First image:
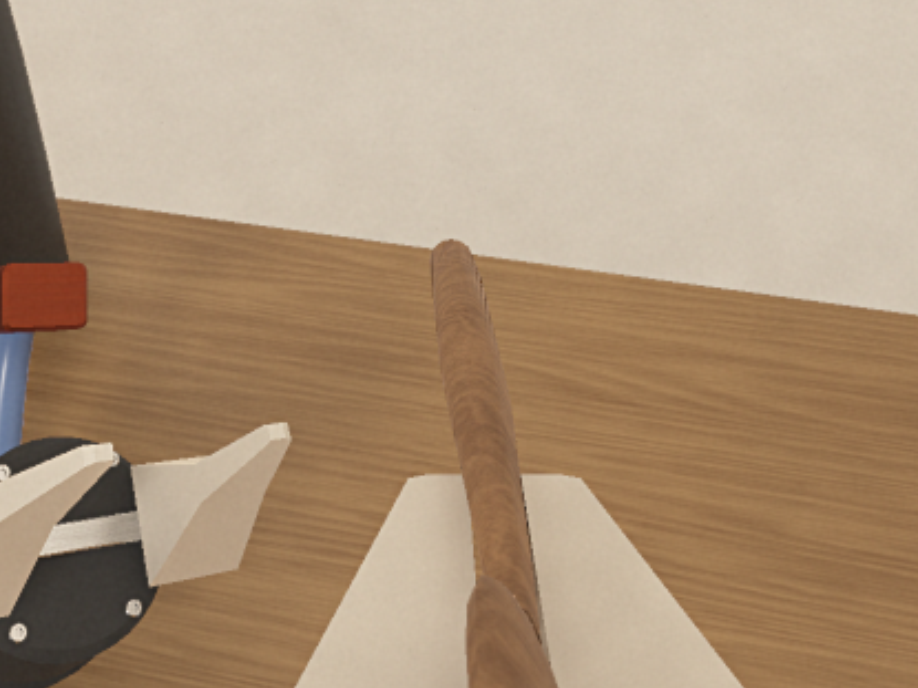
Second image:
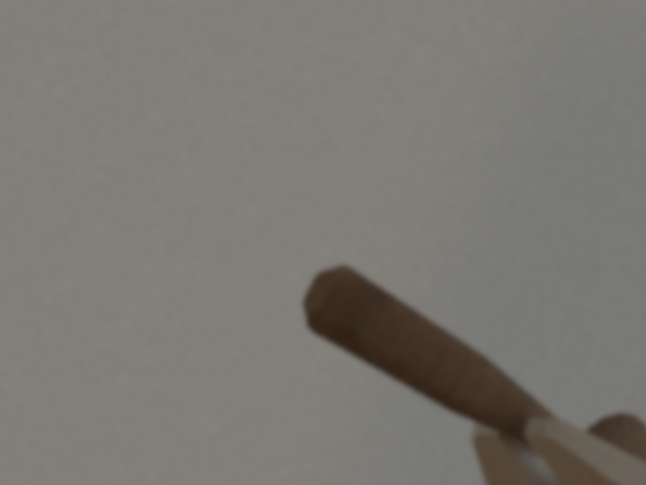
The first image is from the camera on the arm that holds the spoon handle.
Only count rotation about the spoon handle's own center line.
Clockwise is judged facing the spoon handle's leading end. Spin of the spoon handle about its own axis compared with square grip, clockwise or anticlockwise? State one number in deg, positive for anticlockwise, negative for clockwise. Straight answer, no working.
-21
